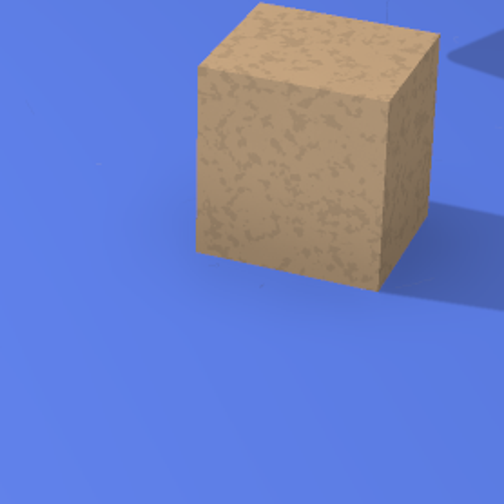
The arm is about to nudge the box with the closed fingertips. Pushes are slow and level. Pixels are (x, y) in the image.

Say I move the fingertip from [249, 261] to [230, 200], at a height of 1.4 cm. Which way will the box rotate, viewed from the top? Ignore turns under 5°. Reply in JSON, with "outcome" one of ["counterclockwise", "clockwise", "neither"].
{"outcome": "clockwise"}

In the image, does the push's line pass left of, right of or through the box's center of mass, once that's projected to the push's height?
Left of it

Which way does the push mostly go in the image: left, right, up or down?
up
